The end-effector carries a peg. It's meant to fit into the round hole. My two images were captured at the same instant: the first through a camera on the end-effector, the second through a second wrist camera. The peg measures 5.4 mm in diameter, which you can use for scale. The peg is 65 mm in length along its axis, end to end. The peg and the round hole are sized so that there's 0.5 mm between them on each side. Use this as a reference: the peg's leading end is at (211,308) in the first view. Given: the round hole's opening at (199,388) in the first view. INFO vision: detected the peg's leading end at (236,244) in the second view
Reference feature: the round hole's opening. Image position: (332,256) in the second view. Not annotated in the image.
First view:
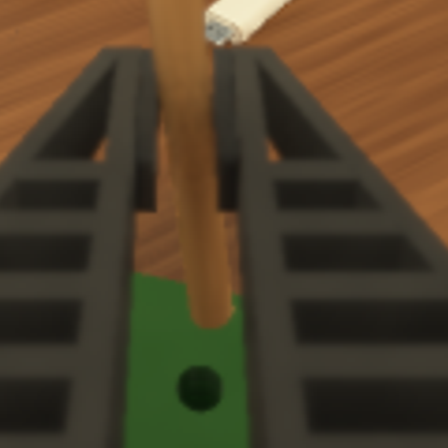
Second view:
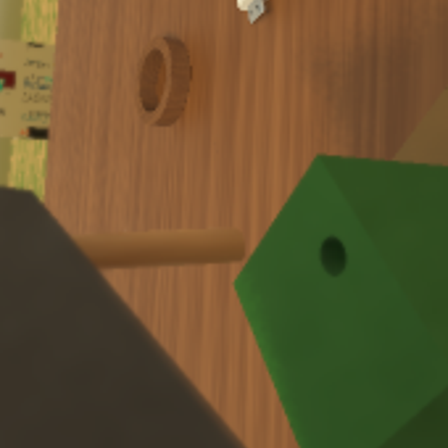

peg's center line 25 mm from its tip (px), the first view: (196,181)
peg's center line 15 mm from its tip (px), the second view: (146,249)
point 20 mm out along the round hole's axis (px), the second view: (219,249)
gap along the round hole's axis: 17.8 mm
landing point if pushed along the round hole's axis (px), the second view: (337,251)
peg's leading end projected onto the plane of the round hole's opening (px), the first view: (209,390)
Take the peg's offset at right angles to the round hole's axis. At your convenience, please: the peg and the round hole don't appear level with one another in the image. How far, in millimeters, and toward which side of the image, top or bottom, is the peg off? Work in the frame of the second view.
Toward the top, 0.8 mm
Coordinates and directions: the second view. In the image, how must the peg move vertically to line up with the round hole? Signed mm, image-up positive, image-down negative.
-0.8 mm
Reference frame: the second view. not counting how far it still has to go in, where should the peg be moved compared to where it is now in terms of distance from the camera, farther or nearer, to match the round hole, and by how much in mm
farther, 1.1 mm
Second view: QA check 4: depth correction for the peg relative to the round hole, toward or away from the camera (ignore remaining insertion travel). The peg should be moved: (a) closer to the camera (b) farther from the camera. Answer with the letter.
b
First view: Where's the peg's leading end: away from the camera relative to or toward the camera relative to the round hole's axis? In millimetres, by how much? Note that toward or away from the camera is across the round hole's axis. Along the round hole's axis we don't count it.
0.3 mm toward
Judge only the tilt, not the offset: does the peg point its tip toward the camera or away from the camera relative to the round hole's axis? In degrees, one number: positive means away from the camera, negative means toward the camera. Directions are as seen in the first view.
4
